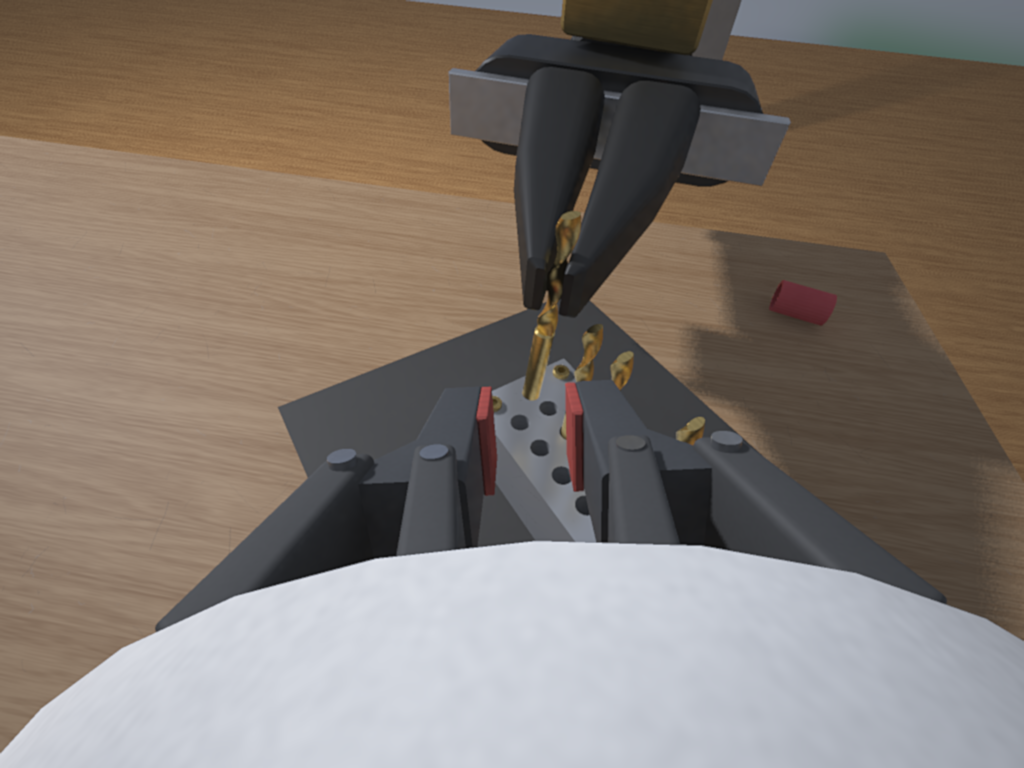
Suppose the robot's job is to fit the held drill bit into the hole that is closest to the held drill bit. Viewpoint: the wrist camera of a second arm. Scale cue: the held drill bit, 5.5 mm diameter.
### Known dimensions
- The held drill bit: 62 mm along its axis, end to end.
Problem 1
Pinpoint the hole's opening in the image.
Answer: x=520, y=422
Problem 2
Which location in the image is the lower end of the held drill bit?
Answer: x=530, y=394
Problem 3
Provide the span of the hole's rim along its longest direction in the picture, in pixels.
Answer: 20 px
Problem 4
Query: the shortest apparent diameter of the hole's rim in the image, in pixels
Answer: 16 px
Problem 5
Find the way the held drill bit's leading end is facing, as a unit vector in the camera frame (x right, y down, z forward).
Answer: [-0.11, 0.64, 0.76]
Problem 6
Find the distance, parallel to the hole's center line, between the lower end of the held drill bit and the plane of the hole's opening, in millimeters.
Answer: 14.6 mm
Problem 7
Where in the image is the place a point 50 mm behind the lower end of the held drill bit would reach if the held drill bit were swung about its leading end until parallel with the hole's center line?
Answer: x=548, y=258
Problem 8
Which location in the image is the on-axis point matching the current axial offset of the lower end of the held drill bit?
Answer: x=523, y=394
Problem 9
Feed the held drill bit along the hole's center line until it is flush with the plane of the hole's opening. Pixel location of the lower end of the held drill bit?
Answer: x=527, y=422
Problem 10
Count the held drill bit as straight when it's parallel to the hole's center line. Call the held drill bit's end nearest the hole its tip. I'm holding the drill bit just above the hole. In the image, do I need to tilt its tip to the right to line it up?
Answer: Yes
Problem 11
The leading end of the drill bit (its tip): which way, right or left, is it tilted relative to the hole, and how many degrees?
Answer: Left, 3°
